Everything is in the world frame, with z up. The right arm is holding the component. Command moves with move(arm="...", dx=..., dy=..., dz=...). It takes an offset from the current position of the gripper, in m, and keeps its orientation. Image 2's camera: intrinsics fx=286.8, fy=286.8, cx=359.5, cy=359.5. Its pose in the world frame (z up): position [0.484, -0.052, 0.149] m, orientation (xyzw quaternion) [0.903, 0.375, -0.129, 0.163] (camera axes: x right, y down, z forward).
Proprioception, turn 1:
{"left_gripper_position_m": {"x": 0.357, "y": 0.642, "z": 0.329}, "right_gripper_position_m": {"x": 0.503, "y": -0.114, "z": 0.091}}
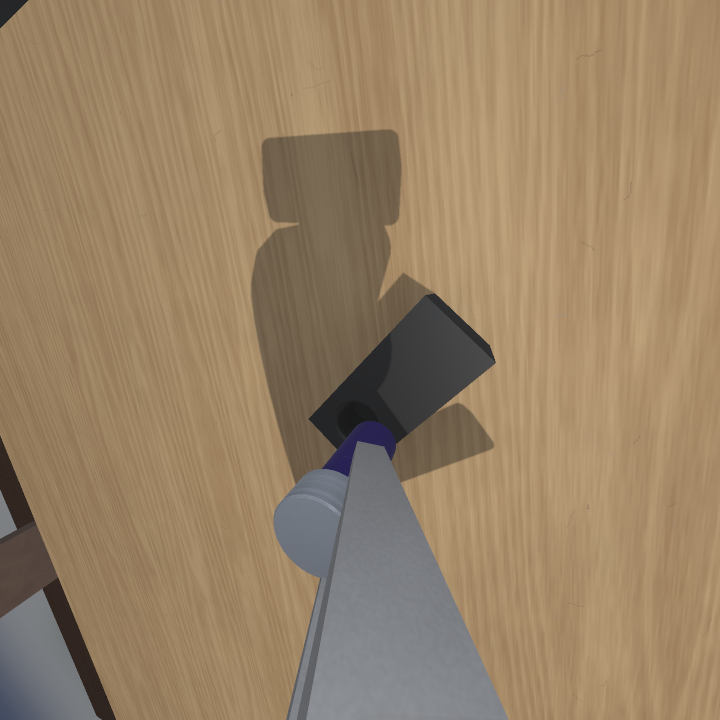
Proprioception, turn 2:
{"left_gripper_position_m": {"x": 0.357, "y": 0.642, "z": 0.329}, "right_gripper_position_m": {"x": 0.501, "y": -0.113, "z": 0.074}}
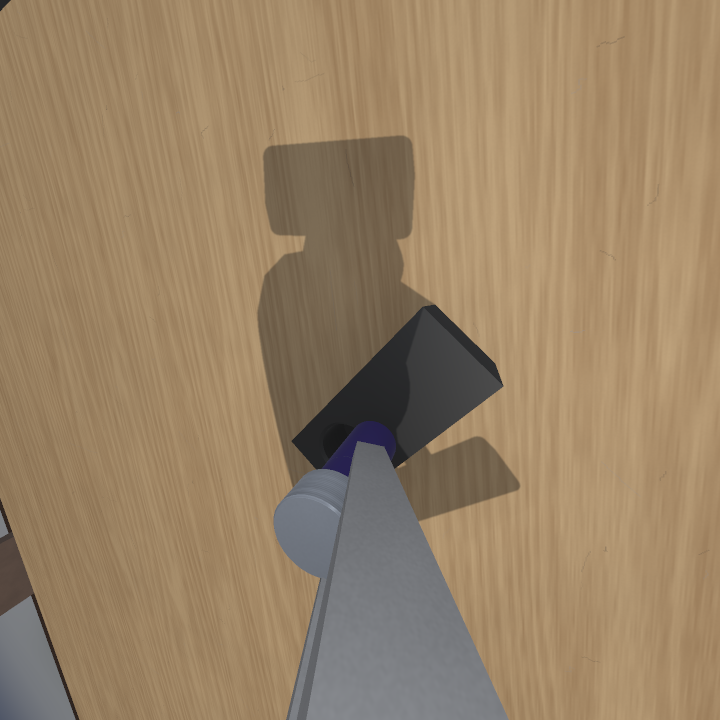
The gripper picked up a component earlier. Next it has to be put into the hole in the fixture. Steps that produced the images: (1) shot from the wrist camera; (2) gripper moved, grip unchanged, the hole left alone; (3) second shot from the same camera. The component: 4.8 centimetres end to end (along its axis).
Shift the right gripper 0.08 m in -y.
move(arm="right", dx=0.000, dy=-0.080, dz=0.000)
